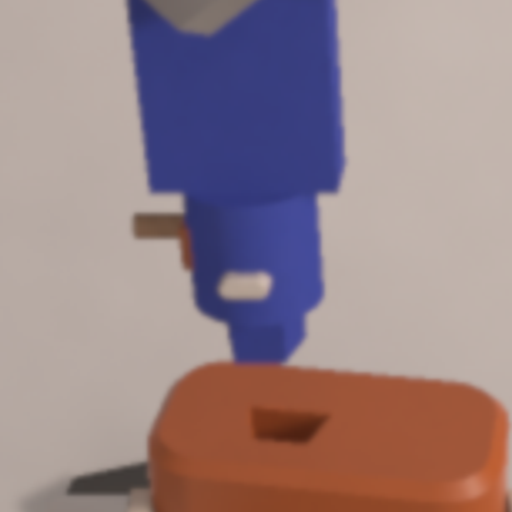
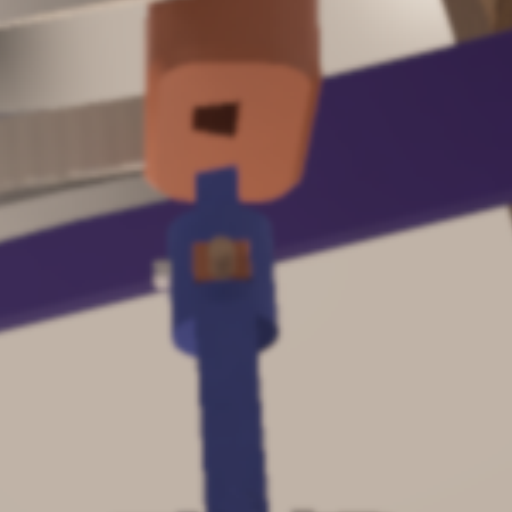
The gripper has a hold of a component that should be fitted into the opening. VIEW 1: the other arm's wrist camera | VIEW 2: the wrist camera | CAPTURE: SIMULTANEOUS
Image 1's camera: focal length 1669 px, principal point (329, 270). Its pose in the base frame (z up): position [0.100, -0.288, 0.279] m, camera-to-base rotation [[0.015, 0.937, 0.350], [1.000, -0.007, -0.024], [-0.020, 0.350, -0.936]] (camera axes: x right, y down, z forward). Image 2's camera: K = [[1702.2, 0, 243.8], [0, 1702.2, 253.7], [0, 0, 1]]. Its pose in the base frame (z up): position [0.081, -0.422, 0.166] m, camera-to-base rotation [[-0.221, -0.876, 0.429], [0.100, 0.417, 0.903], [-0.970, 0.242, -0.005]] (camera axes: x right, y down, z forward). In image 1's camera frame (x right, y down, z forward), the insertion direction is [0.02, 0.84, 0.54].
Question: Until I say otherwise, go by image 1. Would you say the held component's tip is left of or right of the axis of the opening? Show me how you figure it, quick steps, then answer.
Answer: Leading end at (263, 351), opening at (285, 424)
Gap along the axis ≈ 6.7 mm
Pushed straight in, it lands at (267, 423)
Its miss has a component of 17.6 px left
Scale that way ≈ 13.26 px/mm
Offset = 17.6 / 13.26 = 1.3 mm
Answer: left
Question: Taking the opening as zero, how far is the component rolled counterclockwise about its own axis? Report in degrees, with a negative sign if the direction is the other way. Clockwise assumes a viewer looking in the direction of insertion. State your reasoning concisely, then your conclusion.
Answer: Across its leading end, its midline runs from (224, 350) to (303, 351)
Matched to the opening, that would run from (225, 349) to (302, 353)
So it's rolled about 4° counterclockwise
Answer: 4
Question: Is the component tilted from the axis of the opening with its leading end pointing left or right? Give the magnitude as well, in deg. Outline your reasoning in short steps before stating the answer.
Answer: Leading end at (263, 351)
20 mm back along its center line: (241, 102)
If it were straight, that would be at (251, 108)
The difference has a component of 10.1 px left
At about 14.9 px/mm, that's 10.1 / 14.9 = 0.7 mm
Its rear end leans asin(0.7 / 20) = 2° that way, so its leading end points right
Answer: right, 2°
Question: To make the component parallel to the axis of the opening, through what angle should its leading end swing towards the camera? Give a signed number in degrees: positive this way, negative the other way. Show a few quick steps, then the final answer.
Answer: Leading end at (263, 351)
20 mm back along its center line: (241, 102)
If it were straight, that would be at (251, 108)
The difference has a component of 6.7 px away from the camera
At about 6.66 px/mm, that's 6.7 / 6.66 = 1.0 mm
Its rear end leans asin(1.0 / 20) = 3° that way, so its leading end points towards the camera
Answer: -3
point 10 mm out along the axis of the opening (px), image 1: (280, 315)
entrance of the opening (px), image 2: (215, 119)
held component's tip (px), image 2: (216, 182)
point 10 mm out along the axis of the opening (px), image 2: (216, 224)
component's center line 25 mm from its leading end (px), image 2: (233, 464)
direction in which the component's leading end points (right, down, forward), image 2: [-0.06, -0.89, 0.46]
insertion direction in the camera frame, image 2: [-0.02, -0.91, 0.42]
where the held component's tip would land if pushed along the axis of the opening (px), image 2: (215, 112)
